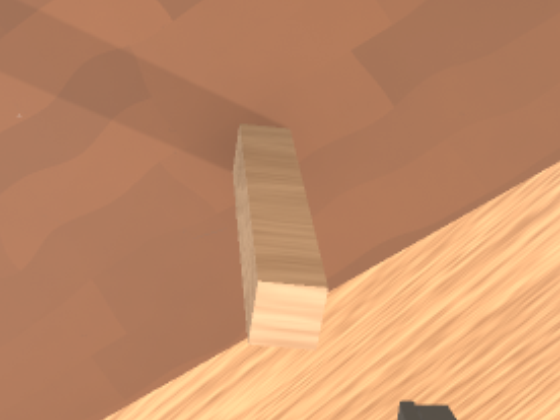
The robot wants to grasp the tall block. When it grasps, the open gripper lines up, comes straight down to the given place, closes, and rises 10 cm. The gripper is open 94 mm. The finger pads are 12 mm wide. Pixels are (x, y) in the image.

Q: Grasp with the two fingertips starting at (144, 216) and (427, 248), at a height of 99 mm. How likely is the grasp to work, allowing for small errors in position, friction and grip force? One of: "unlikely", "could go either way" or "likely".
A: could go either way
